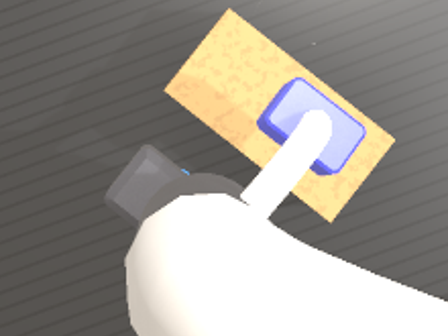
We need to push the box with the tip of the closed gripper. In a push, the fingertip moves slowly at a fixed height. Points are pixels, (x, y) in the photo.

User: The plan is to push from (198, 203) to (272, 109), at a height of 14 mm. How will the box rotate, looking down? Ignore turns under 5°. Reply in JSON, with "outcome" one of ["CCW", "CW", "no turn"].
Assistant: {"outcome": "no turn"}

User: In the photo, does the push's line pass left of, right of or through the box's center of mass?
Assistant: Through it

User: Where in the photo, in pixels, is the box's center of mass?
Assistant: (274, 111)
